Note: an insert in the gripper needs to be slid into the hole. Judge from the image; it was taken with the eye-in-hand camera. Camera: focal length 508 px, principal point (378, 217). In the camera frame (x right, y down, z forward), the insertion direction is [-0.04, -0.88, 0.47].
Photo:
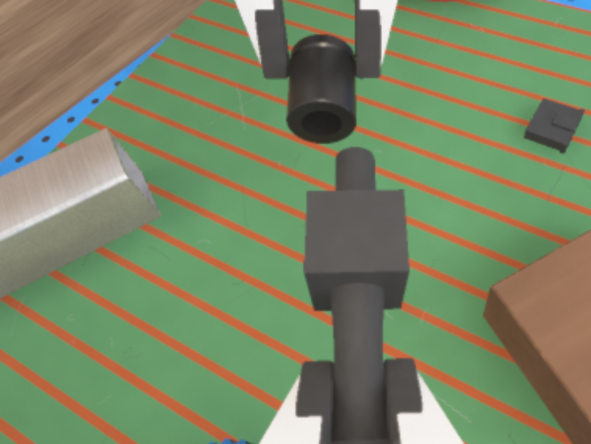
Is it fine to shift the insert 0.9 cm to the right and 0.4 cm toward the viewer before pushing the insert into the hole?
No. That move goes the wrong way. Move the insert 0.9 cm to the left and 0.4 cm toward the viewer. Then push it straight in.
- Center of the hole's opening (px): (321, 124)
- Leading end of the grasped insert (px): (355, 157)
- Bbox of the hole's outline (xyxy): [301, 110, 341, 136]
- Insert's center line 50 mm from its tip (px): (358, 349)
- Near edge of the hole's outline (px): (321, 110)
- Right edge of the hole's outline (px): (341, 124)
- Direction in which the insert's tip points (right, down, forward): [-0.04, -0.88, 0.47]
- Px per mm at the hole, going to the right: 3.9
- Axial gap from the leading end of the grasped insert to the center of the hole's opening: 0.8 cm
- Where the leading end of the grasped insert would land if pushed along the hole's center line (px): (354, 134)
